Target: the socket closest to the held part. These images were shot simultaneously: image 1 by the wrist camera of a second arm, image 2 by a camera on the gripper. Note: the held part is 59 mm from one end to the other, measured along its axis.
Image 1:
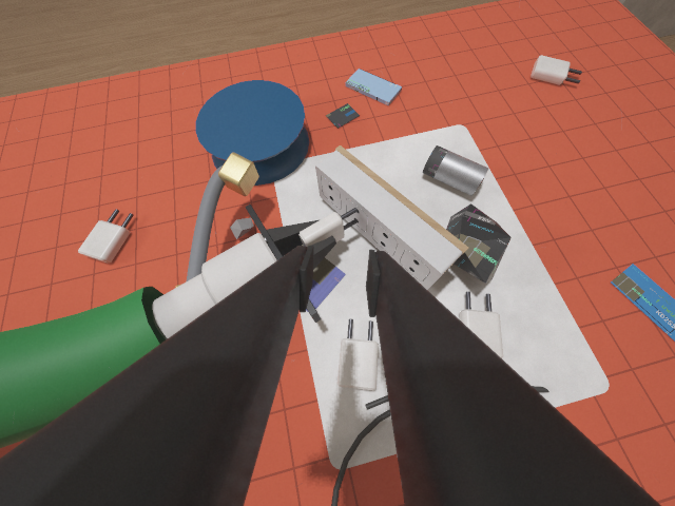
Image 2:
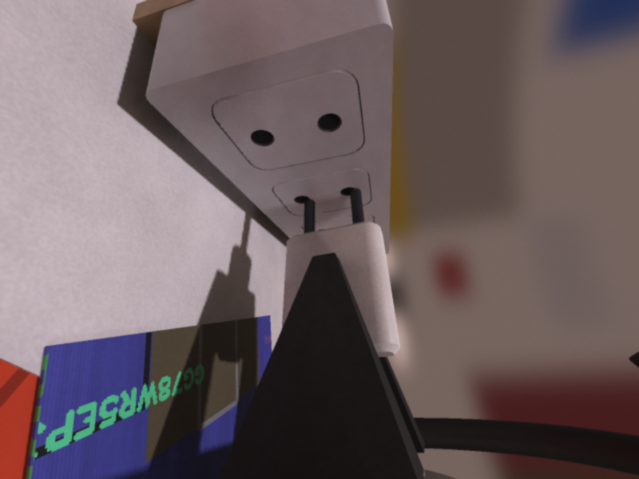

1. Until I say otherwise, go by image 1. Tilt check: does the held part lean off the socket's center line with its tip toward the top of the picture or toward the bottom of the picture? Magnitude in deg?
down, 10°
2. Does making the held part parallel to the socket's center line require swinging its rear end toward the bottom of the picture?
yes
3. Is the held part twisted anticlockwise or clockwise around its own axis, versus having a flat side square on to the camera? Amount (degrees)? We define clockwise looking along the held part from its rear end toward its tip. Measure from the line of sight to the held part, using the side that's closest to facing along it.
anticlockwise, 30°
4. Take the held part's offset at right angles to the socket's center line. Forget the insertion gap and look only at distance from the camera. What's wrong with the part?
Too close to the camera.
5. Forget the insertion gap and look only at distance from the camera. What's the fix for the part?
Move it away from the camera.
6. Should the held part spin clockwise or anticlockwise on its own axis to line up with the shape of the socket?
clockwise
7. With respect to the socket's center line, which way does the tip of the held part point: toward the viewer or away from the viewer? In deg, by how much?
toward, 4°
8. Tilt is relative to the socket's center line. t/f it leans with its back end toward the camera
false
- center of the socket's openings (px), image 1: (356, 215)
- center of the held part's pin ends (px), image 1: (356, 215)
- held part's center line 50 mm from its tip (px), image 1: (312, 241)
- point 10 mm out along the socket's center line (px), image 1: (349, 222)
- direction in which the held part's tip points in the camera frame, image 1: [0.84, -0.51, 0.18]
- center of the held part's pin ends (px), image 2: (331, 196)
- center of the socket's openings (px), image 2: (324, 195)
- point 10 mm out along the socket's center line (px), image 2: (326, 218)
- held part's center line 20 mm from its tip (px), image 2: (333, 239)
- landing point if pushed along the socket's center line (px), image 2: (331, 195)
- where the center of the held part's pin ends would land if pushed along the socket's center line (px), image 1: (357, 214)
